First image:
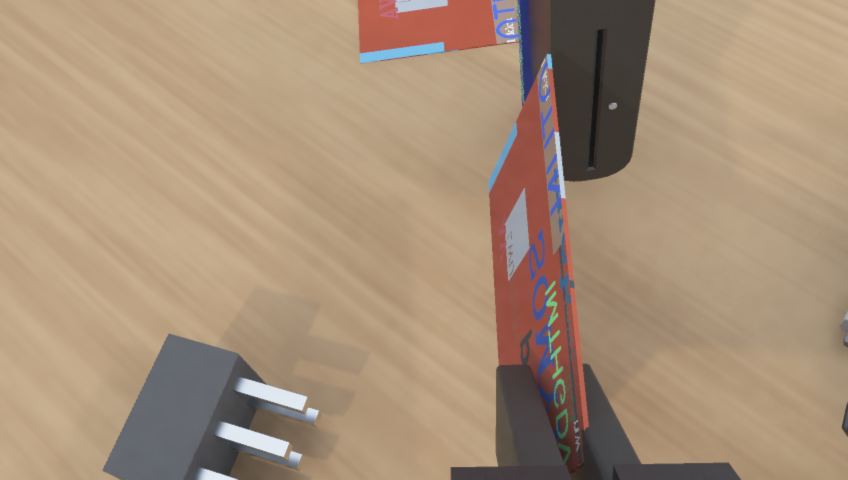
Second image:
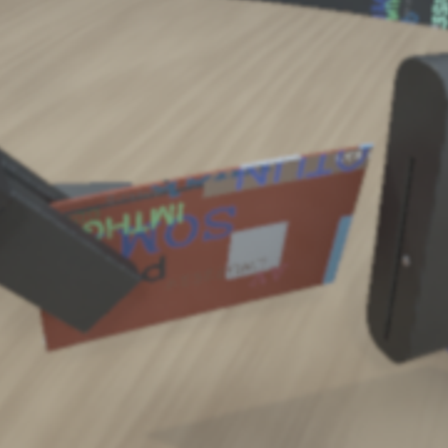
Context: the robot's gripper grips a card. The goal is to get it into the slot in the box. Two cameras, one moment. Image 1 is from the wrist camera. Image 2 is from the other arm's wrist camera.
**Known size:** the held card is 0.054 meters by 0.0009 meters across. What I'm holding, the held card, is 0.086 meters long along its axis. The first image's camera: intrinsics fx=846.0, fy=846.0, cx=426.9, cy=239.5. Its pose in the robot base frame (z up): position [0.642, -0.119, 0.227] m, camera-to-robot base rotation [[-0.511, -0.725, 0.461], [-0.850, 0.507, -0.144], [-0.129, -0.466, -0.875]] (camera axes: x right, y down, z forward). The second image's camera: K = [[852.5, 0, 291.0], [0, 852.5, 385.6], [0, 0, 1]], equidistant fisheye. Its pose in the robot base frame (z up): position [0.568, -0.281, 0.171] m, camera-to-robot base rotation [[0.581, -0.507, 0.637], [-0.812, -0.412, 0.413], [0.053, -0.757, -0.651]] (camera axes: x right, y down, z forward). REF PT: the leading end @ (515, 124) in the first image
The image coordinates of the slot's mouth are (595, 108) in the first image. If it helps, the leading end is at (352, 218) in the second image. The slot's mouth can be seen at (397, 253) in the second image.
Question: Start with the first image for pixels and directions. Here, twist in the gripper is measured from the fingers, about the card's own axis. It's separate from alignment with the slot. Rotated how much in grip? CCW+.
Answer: -10°
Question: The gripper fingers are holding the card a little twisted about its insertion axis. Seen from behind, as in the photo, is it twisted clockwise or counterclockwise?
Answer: Clockwise
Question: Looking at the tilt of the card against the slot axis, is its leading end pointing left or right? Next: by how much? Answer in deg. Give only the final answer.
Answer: right, 5 degrees
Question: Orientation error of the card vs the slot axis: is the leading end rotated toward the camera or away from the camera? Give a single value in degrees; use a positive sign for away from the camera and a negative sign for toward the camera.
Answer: -1
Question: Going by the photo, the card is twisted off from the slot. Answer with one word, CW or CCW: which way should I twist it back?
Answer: CCW
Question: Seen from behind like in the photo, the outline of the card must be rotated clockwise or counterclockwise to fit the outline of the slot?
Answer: counterclockwise
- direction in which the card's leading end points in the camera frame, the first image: [-0.02, -0.90, 0.45]
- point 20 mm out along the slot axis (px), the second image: (331, 270)
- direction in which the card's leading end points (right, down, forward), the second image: [0.91, -0.25, 0.32]
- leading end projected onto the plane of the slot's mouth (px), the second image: (356, 217)
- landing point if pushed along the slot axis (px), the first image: (514, 119)
